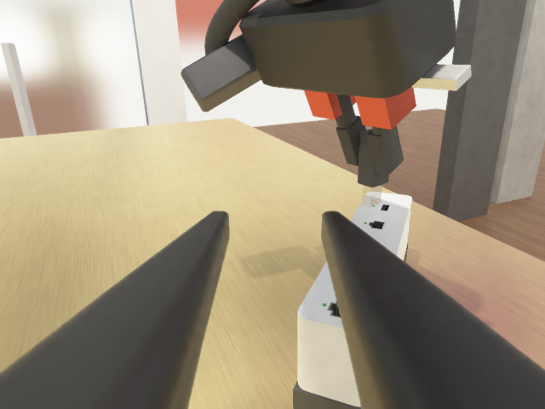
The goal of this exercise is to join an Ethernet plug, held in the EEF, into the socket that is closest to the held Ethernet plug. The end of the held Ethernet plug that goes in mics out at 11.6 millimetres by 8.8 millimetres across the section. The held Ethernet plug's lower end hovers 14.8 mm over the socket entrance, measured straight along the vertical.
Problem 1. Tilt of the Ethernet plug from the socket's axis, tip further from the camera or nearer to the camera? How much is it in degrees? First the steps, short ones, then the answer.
If it were straight, the Ethernet plug would be seen about 69° from end-on
It's seen about 69° from end-on
Its back end leans 69 - 69 = 0°
=> 0°
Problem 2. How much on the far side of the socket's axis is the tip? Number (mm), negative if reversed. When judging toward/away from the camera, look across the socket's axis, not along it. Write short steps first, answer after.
Tip at (371, 203), socket at (377, 225)
Gap along the axis ≈ 14.8 mm
Pushed straight in, it lands at (369, 223)
Its miss has a component of 0.6 px further from the camera
Scale that way ≈ 0.59 px/mm
Offset = 0.6 / 0.59 = 1.0 mm
=> 1.0
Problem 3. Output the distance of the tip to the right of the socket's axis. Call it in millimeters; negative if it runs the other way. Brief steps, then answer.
Tip at (371, 203), socket at (377, 225)
Gap along the axis ≈ 14.8 mm
Pushed straight in, it lands at (369, 223)
Its miss has a component of 8.0 px to the left
Scale that way ≈ 1.5 px/mm
Offset = 8.0 / 1.5 = 5.3 mm
=> -5.3
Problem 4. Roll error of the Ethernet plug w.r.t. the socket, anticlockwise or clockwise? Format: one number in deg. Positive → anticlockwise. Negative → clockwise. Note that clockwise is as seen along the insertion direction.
-29
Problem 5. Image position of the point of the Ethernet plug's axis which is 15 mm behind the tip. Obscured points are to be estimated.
(372, 182)
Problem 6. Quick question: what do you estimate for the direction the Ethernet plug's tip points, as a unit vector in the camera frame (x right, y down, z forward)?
[0.02, 0.93, 0.37]
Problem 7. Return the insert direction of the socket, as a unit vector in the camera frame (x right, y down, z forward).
[0.02, 0.93, 0.36]
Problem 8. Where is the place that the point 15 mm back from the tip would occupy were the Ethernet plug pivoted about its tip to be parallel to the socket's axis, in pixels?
(372, 182)
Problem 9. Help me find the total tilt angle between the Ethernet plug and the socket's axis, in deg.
0
